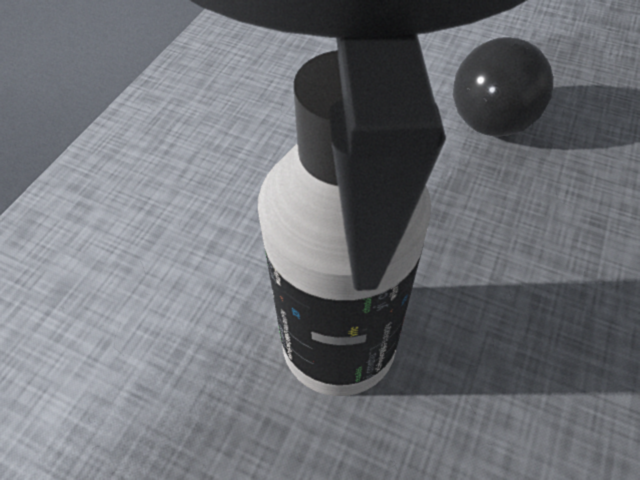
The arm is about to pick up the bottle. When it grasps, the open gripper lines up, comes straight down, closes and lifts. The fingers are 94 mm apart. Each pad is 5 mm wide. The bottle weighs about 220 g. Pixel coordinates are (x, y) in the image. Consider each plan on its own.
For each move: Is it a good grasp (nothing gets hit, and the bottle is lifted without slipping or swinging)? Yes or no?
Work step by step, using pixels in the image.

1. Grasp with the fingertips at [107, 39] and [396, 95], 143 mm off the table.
Way in: clear.
The fingers overlap it by 14 mm from their tips.
They only catch its edge, so the first finger pushes it aside.
Answer: No

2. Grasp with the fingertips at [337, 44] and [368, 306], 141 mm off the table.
Way in: clear.
The fingers overlap it by 17 mm from their tips.
Width at the pads: 28 mm
Once gripped, the pads press on it head-on.
Weight: about 220 g
Center of mass: [341, 271], 1 mm horizontally from the middle of where it's gripped
The pads can hold that.
Answer: Yes

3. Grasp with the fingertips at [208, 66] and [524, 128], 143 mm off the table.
Way in: clear.
The fingers overlap it by 15 mm from their tips.
They meet a corner or a slope.
That's too steep for friction to hold.
Answer: No
